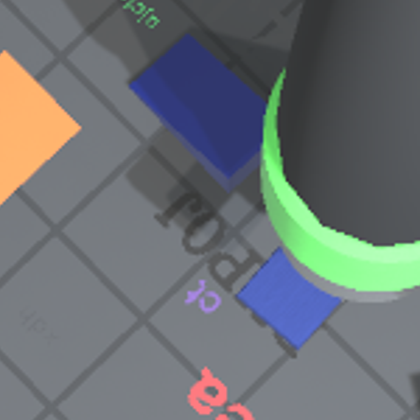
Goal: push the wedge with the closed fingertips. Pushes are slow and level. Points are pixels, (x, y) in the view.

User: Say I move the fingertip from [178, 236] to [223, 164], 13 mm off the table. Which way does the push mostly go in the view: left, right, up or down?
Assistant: up

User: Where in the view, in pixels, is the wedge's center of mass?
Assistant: [221, 122]

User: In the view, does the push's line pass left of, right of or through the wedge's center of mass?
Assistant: Right of it

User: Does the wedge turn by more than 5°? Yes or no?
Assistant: Yes
